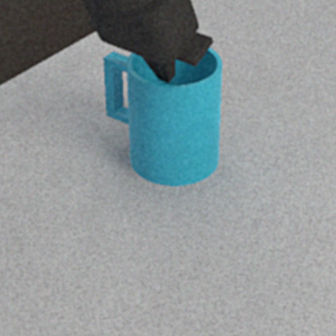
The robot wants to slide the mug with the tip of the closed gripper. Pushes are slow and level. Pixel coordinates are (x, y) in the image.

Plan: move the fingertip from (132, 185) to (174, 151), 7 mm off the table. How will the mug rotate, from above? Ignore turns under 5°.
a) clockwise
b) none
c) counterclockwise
c
